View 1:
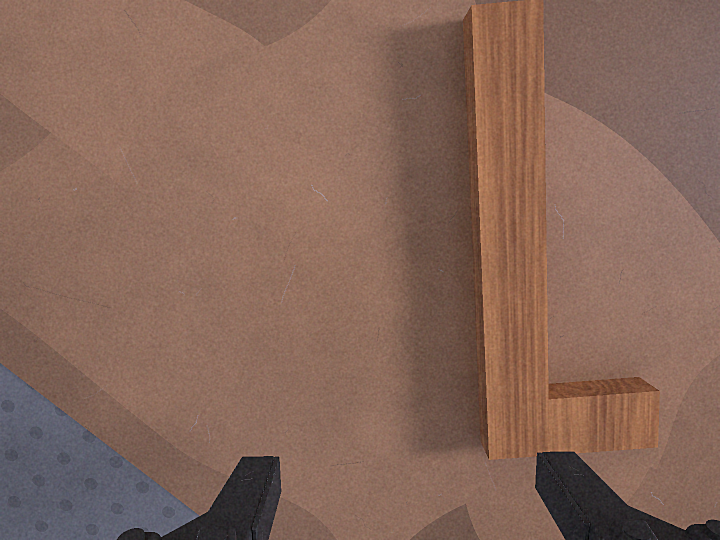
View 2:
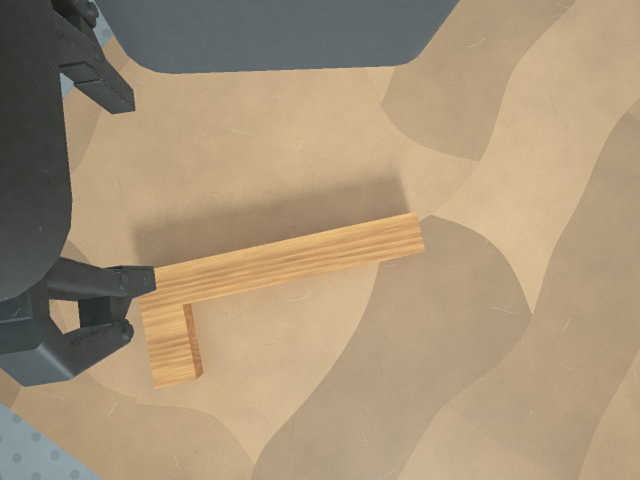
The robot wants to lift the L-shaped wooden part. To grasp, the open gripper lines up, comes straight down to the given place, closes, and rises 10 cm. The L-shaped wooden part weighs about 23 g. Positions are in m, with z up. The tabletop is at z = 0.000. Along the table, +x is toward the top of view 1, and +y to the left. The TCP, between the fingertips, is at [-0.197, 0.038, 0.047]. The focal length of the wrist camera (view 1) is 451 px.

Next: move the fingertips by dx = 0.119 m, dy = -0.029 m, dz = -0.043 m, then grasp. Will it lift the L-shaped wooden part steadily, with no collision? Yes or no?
Yes
